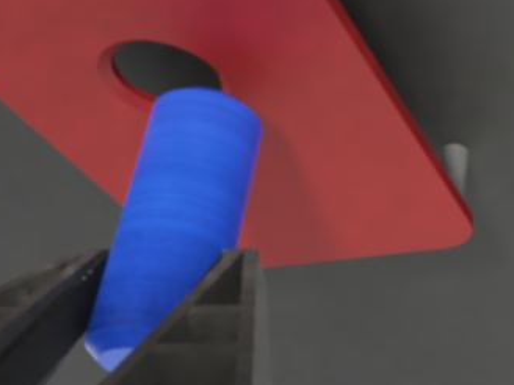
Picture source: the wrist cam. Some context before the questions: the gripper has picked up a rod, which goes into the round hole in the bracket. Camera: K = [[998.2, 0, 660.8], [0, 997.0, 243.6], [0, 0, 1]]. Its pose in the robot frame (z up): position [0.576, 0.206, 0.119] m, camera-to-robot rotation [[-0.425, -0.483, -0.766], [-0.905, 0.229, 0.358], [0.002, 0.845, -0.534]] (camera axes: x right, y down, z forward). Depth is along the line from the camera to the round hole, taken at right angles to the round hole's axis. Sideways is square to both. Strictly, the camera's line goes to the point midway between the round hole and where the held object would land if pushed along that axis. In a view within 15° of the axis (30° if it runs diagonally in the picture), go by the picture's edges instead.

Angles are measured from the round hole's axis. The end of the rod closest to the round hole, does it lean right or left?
It leans left.
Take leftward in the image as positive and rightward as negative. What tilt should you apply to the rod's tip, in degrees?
-2°
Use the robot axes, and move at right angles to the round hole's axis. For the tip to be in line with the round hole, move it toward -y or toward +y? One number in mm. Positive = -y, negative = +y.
-6.5
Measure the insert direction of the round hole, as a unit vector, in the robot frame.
[0.00, 0.00, -1.00]
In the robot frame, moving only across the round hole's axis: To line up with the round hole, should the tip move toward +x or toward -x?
+x
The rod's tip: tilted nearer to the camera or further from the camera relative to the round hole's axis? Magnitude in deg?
Nearer, 1°
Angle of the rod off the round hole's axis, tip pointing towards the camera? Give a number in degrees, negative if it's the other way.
1
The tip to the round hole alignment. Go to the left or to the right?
Left
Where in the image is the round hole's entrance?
(165, 83)
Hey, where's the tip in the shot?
(211, 110)
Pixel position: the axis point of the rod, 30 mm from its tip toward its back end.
(165, 289)
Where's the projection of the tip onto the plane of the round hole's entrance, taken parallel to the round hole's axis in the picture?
(218, 87)
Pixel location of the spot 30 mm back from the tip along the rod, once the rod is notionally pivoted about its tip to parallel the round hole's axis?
(157, 286)
